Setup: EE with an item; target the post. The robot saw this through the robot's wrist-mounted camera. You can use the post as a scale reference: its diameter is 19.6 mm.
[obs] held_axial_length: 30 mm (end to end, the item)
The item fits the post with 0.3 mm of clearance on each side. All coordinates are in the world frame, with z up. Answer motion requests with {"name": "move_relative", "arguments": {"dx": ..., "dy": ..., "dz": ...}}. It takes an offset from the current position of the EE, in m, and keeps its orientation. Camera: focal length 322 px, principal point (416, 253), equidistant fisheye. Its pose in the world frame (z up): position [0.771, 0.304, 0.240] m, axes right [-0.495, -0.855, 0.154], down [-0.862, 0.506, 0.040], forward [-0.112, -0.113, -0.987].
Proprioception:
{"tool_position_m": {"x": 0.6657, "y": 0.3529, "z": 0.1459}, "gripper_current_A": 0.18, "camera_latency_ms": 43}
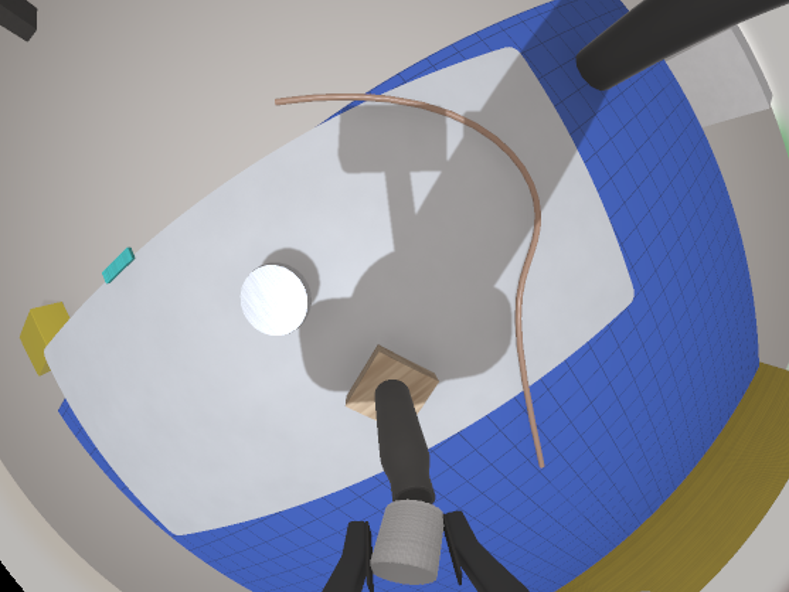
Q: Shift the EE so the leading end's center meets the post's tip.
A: {"name": "move_relative", "arguments": {"dx": -0.0029, "dy": -0.0002, "dz": -0.0115}}
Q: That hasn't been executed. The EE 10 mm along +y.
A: {"name": "move_relative", "arguments": {"dx": 0.0000, "dy": 0.0100, "dz": 0.0000}}
